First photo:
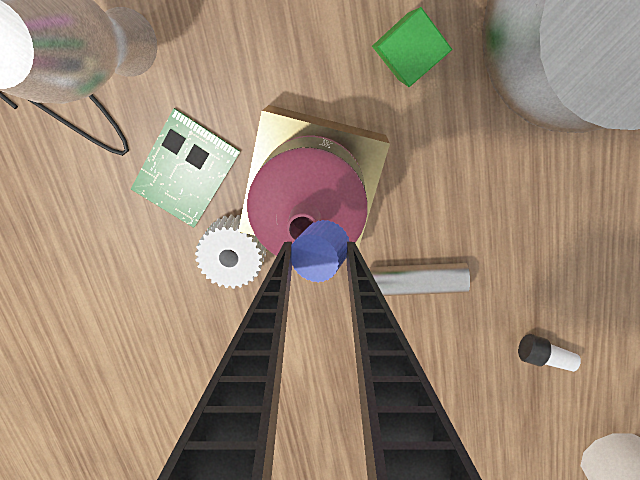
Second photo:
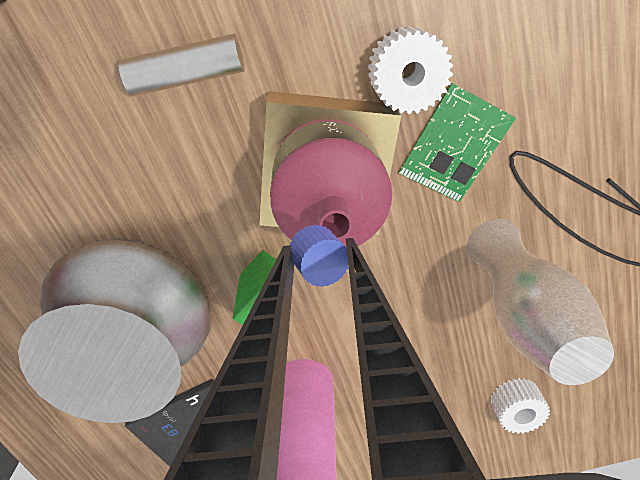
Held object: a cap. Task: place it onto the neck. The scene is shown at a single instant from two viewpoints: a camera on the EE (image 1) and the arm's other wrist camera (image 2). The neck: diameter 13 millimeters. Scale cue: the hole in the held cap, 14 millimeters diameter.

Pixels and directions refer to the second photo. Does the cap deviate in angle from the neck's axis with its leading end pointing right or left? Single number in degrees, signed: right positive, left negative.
-17
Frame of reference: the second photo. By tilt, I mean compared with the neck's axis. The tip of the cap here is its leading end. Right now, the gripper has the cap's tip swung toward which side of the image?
Left
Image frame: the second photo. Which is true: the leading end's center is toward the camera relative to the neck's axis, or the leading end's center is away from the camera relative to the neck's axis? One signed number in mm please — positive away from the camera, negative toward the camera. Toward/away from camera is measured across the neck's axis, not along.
0
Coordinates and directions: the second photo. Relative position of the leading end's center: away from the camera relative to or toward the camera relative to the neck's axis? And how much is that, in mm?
0 mm
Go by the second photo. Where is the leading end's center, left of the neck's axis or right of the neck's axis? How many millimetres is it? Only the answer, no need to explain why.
10 mm left
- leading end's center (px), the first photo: (326, 243)
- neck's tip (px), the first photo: (302, 229)
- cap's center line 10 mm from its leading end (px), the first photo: (317, 254)
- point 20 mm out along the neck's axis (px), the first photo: (298, 249)
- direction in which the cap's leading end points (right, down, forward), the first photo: [0.34, -0.39, 0.86]
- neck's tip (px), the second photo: (335, 225)
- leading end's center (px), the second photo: (312, 247)
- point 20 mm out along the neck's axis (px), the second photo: (340, 251)
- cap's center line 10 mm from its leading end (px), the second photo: (321, 259)
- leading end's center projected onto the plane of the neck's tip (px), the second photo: (311, 229)
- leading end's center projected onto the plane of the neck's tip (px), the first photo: (327, 229)
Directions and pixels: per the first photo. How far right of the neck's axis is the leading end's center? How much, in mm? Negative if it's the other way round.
10
